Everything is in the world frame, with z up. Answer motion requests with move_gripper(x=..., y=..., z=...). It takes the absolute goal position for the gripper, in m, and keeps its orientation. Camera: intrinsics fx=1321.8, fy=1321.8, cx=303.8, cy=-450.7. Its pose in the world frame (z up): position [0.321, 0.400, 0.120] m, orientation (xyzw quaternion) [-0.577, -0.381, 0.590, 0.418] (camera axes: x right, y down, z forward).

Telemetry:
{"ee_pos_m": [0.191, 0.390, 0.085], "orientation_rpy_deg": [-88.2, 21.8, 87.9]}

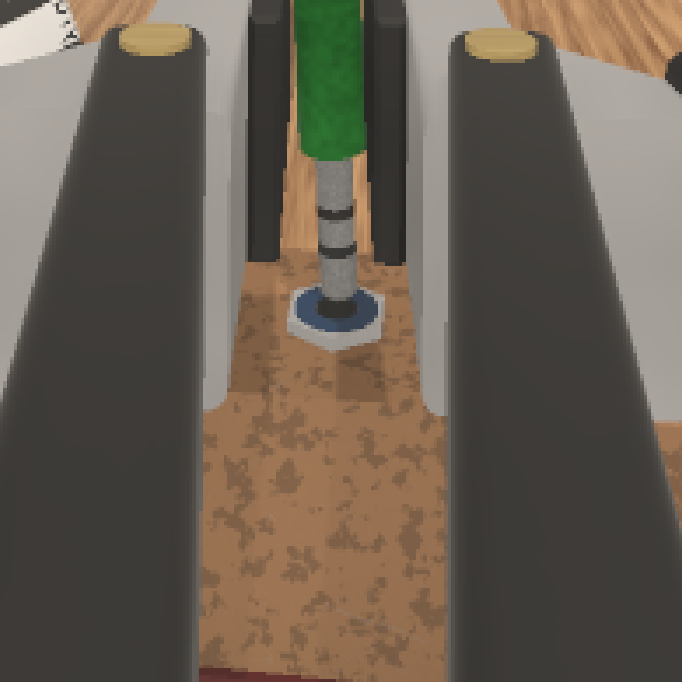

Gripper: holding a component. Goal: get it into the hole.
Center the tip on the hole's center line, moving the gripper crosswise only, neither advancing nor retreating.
move_gripper(x=0.193, y=0.390, z=0.085)
